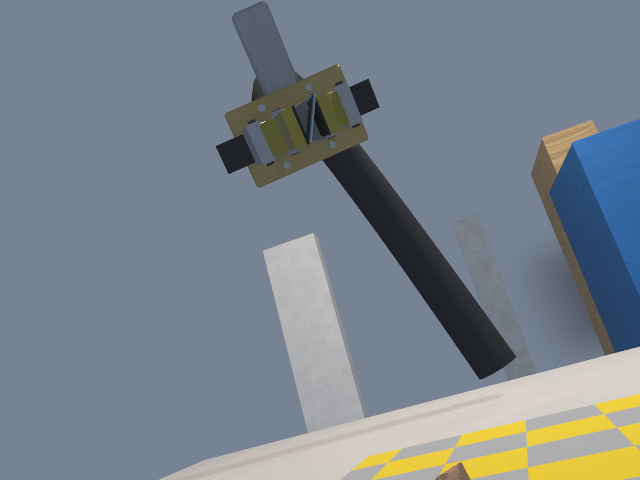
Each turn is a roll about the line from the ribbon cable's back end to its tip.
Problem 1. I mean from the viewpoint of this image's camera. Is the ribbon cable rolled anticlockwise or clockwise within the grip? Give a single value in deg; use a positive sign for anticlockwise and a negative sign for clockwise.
-29
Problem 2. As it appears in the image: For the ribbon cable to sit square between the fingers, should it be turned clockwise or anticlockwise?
anticlockwise
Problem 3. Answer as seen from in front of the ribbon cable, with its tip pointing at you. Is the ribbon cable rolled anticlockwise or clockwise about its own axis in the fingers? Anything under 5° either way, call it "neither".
clockwise
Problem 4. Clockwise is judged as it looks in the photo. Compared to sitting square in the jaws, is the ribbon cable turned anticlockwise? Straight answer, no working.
no
